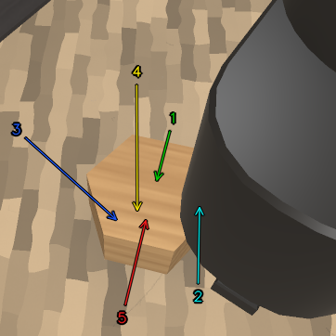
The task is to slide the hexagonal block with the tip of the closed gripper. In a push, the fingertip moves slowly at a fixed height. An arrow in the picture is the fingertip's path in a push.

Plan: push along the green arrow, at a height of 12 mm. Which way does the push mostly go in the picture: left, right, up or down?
down

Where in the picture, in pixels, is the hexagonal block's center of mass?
(149, 204)

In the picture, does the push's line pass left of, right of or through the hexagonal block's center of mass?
Through it

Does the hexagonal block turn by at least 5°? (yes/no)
no
